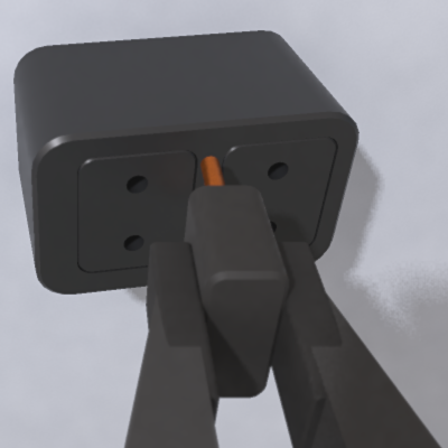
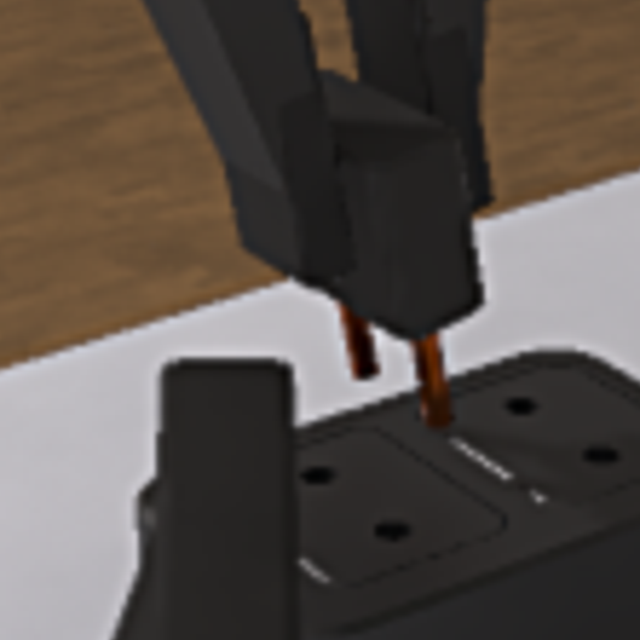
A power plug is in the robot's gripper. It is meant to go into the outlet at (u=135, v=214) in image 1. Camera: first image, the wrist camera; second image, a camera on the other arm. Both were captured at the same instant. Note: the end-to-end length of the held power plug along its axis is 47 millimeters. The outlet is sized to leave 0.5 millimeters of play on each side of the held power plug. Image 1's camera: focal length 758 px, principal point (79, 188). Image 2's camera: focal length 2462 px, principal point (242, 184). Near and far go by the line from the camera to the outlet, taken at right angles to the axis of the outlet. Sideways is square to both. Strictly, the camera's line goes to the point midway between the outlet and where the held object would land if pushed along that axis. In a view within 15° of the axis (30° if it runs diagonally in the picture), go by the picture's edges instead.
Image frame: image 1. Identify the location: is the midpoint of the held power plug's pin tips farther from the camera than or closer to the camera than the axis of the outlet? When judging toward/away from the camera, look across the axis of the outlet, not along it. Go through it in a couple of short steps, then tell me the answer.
Image 1: tip at (205, 195), outlet at (135, 214)
Image 2: tip at (402, 398), outlet at (355, 502)
Let g be the gap along the axis, d the offset away from image 1's camera, and s the offset to the right in image 1
s ≈ 17.7 mm
In image 1 it looks 1.2 mm out along the axis: 0.65 g + 0.76 d - 0.05 s = 1.2
In image 2 it looks 14.8 mm out along the axis: 0.87 g - 0.29 d + 0.4 s = 14.8
Solving: g = 7.6 mm, d = -3.8 mm
Answer: Closer

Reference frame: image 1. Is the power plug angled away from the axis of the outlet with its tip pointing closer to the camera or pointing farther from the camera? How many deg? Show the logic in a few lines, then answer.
Tip at (205, 195)
30 mm back along its center line: (224, 282)
If it were straight, that would be at (247, 281)
The difference has a component of 6.3 px closer to the camera
At about 3.26 px/mm, that's 6.3 / 3.26 = 1.9 mm
Its back end leans asin(1.9 / 30) = 4° that way, so its tip points farther from the camera
Answer: Farther, 4°

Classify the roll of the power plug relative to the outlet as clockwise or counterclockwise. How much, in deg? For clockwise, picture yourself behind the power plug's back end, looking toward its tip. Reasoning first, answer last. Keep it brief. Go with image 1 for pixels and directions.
Across its tip, its midline runs from (196, 195) to (214, 195)
Matched to the outlet, that would run from (196, 195) to (214, 195)
So it's rolled about 0°
Answer: 0°

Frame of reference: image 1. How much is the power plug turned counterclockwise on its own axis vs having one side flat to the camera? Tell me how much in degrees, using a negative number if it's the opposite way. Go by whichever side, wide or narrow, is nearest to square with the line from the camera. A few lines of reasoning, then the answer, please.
Across its tip, its midline runs from (196, 195) to (214, 195)
Square to the camera, that would run from (196, 197) to (214, 193)
So it's rolled about 16° clockwise
Answer: -16

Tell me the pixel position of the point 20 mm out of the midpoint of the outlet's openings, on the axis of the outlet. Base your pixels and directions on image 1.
(154, 267)

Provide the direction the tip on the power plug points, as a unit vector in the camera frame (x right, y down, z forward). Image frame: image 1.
[0.00, -0.59, 0.81]

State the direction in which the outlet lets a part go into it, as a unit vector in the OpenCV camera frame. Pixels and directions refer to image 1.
[-0.16, -0.59, 0.79]

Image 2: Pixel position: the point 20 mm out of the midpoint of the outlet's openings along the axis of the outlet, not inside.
(350, 375)

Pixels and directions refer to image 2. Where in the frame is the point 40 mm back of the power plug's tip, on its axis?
(357, 156)

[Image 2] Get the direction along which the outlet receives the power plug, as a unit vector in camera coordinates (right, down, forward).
[0.05, 0.92, 0.38]

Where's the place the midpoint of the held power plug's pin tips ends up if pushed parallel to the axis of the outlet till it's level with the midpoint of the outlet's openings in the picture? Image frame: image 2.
(403, 444)

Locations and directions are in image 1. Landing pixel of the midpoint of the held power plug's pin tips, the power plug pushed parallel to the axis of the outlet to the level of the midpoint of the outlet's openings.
(196, 177)

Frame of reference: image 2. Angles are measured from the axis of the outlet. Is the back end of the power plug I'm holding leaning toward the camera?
Yes.

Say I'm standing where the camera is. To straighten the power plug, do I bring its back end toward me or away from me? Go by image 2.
Away

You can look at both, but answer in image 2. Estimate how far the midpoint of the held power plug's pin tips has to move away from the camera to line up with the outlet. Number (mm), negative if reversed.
-16.6
